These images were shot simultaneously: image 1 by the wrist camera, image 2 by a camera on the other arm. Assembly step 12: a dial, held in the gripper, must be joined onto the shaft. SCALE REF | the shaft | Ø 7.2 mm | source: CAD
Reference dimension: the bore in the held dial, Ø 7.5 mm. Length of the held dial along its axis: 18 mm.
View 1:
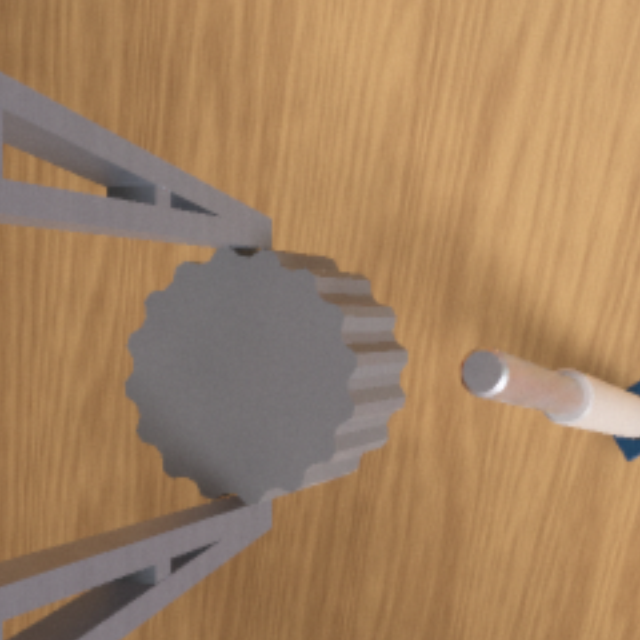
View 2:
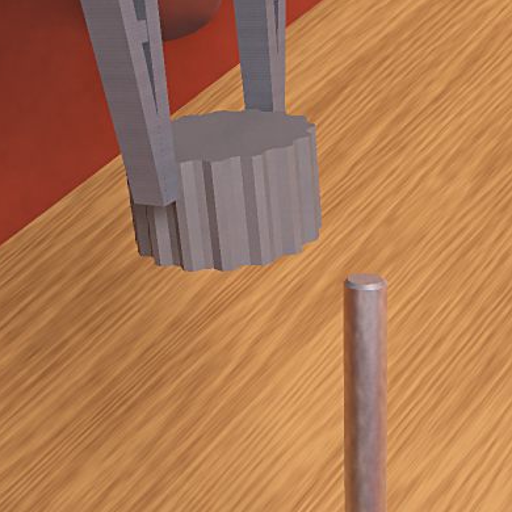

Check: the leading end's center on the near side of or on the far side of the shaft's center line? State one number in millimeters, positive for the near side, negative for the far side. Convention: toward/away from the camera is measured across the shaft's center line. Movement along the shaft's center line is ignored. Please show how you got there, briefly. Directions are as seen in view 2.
View 2: leading end at (228, 233), shaft at (365, 278)
View 1: leading end at (299, 369), shaft at (482, 371)
Let g be the gap along the axis, d the offset away from view 2's camera, and s the offset to the right in view 2
s ≈ -22.8 mm
In view 2 it looks 7.6 mm out along the axis: 0.95 g + 0.31 d + 0.03 s = 7.6
In view 1 it looks 7.1 mm across the axis (down is positive): -0.74 d - 0.67 s = 7.1
Solving: g = 5.1 mm, d = 11.0 mm
=> -11.0
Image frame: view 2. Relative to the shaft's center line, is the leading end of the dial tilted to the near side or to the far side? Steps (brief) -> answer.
If it were straight, the dial would be seen about 75° from end-on
It's seen about 69° from end-on
Its rear end leans 75 - 69 = 6° to the near side, so its leading end points to the far side
=> Far side
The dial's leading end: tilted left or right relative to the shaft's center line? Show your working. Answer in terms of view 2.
Leading end at (228, 233)
10 mm back along its center line: (223, 179)
If it were straight, that would be at (226, 177)
The difference has a component of 3.4 px left
At about 5.81 px/mm, that's 3.4 / 5.81 = 0.6 mm
Its rear end leans asin(0.6 / 10) = 3° that way, so its leading end points right
=> Right
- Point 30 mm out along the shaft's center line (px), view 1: (409, 349)
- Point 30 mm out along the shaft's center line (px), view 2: (365, 93)
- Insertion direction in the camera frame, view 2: [0.03, 0.98, 0.21]
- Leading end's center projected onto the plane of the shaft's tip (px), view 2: (229, 260)
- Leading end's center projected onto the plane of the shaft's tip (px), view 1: (314, 372)
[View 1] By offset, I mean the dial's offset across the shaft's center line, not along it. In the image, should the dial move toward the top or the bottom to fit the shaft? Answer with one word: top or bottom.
top
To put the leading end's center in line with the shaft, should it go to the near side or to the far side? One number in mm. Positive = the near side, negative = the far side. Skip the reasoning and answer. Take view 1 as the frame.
24.7
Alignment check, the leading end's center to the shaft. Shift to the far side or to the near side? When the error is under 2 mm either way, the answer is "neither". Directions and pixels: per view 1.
Near side
